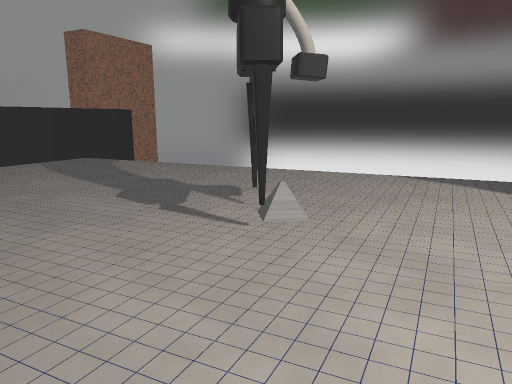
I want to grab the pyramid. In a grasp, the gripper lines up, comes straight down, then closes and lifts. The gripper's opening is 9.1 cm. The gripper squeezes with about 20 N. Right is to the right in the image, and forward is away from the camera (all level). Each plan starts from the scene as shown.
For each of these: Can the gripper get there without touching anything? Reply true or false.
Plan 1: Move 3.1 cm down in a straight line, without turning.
false
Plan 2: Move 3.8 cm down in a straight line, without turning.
false
